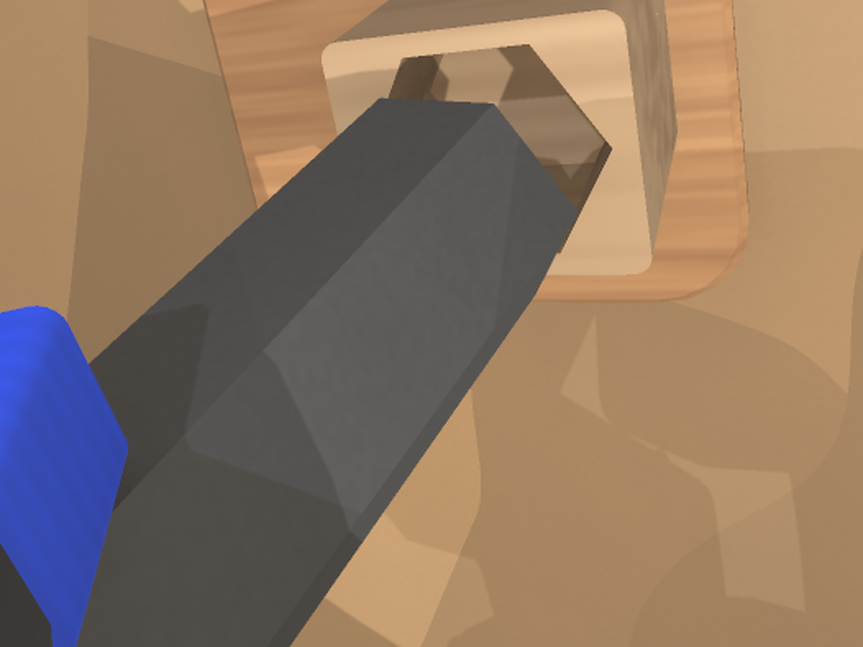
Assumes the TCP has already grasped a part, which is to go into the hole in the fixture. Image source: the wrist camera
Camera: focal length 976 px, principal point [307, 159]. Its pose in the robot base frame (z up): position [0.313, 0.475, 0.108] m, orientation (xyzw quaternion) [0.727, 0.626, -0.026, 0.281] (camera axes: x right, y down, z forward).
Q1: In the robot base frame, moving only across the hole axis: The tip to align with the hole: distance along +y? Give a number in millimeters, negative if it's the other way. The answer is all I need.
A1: 0.4
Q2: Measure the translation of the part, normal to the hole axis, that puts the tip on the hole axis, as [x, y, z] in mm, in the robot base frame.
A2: [-0.8, 0.4, 0.0]
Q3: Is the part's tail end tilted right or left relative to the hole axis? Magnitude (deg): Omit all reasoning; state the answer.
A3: Left, 12.7°
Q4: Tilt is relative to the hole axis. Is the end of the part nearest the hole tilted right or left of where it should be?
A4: right
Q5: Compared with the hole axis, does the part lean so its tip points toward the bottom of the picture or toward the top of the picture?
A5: Up
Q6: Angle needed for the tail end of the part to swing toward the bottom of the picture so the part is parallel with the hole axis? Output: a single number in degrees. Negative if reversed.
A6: -12.5
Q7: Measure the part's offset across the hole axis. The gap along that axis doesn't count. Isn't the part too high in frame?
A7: No
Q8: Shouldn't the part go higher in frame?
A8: Yes
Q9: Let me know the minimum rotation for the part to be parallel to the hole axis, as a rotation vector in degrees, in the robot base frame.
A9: [-15, -9, 0]
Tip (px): [458, 196]
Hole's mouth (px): [481, 156]
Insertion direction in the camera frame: [0.39, -0.38, 0.84]
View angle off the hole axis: 26.2°
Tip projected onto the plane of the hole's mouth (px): [478, 166]
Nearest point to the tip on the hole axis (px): [462, 186]
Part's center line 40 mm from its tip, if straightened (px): [221, 569]
